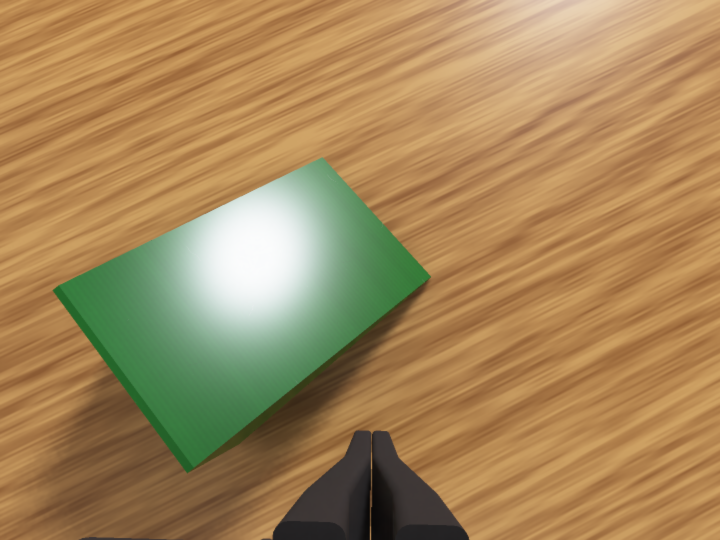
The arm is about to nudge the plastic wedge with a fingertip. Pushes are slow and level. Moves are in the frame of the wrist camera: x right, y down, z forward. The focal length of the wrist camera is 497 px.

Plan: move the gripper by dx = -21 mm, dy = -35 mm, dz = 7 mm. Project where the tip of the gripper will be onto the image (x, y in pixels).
(298, 342)

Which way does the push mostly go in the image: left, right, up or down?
up

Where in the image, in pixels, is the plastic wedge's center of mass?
(243, 312)

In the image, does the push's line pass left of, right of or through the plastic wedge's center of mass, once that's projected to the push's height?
Right of it

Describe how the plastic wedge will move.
It slides, and turns counterclockwise by about 15° (seen from above).

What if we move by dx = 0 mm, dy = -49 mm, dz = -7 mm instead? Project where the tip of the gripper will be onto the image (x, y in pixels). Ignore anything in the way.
(371, 295)

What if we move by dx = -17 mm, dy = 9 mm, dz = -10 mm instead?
(308, 519)

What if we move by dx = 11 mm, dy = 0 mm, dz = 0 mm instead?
(412, 470)

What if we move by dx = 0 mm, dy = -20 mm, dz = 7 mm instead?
(370, 392)

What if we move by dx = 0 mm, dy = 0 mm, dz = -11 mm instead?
(372, 488)

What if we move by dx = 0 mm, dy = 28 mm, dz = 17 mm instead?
(370, 538)
